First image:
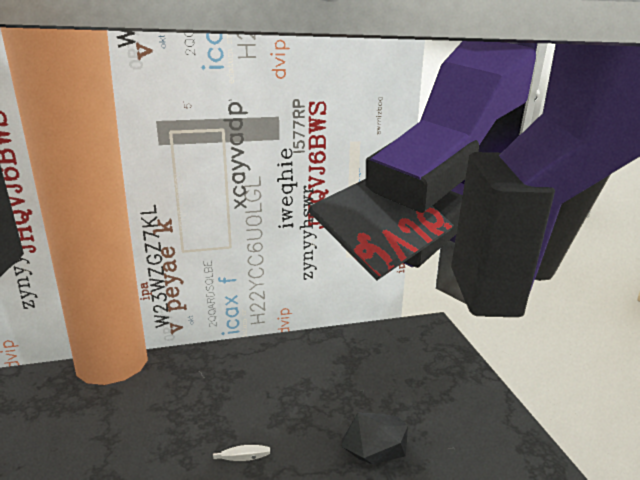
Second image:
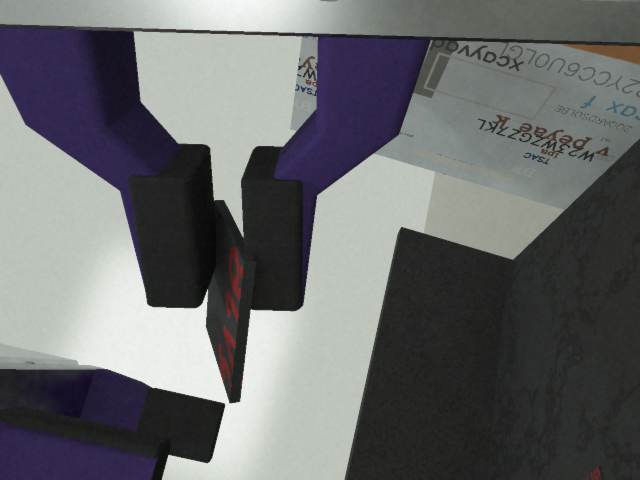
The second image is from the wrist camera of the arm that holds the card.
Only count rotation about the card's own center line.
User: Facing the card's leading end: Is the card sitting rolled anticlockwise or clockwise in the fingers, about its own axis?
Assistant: Clockwise

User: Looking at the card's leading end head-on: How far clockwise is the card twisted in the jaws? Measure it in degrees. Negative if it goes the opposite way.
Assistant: 22

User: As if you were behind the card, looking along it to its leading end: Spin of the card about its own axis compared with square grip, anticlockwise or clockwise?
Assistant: Anticlockwise
